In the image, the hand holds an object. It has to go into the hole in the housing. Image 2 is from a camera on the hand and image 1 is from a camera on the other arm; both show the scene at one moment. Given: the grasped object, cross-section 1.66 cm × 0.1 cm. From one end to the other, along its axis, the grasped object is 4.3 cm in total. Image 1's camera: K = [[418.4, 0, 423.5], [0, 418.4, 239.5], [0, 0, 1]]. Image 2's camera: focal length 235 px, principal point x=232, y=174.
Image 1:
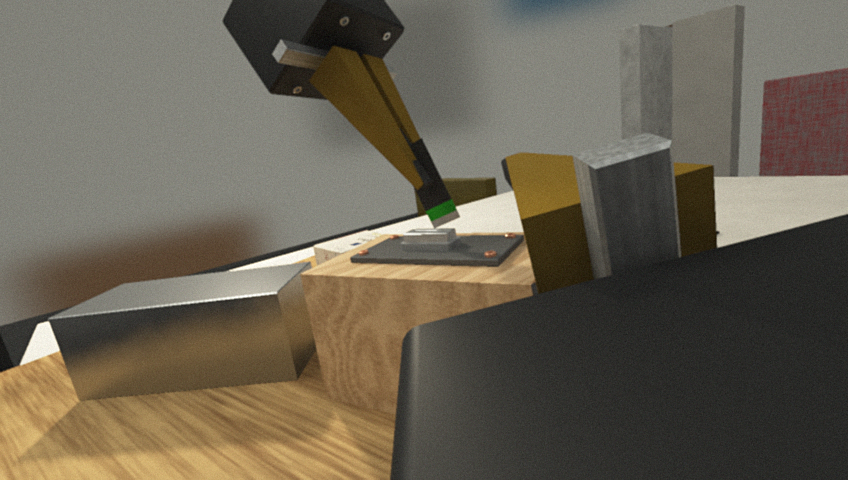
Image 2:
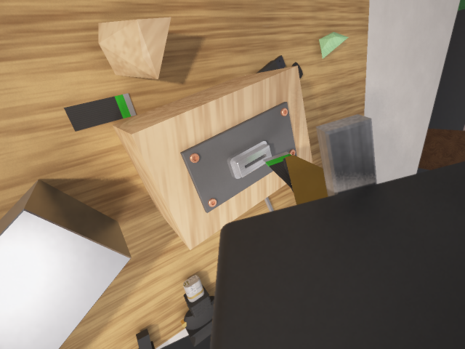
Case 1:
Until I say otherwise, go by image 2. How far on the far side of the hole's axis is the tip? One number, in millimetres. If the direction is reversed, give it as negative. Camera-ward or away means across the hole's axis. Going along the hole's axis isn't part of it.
11
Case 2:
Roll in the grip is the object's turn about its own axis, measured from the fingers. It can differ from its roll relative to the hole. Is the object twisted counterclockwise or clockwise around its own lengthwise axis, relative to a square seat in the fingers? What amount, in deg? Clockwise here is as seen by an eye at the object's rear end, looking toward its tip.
2° clockwise
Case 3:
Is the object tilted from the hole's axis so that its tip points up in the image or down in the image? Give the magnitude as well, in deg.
14° up
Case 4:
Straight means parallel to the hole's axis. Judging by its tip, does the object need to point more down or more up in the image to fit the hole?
down
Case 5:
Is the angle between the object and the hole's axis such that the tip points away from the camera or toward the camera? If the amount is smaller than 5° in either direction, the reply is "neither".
Away
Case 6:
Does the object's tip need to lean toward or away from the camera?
It needs to lean toward the camera.
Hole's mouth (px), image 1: x=428, y=230
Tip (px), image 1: x=447, y=223
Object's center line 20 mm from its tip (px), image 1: x=429, y=187
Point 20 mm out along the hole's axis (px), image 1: x=423, y=193
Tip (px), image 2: x=275, y=156
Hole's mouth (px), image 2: x=256, y=161
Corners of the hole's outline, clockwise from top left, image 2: x=245, y=165, x=265, y=153, x=266, y=156, x=245, y=168
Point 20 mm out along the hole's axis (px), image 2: x=278, y=167
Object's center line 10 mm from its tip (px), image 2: x=281, y=162
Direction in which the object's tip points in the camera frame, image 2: [-0.25, -0.41, 0.87]
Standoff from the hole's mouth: 4 mm
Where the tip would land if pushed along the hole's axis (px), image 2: x=270, y=155
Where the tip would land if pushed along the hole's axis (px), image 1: x=448, y=231
